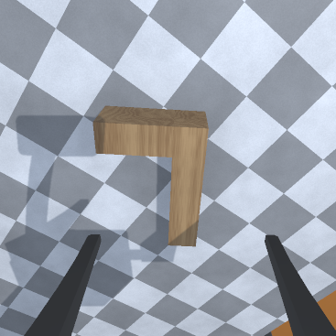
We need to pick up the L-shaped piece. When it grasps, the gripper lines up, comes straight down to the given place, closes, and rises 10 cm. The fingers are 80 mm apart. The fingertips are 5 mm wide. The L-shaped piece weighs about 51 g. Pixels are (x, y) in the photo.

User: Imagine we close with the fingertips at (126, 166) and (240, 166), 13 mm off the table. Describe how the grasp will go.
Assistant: It's held firmly, and lifts cleanly.
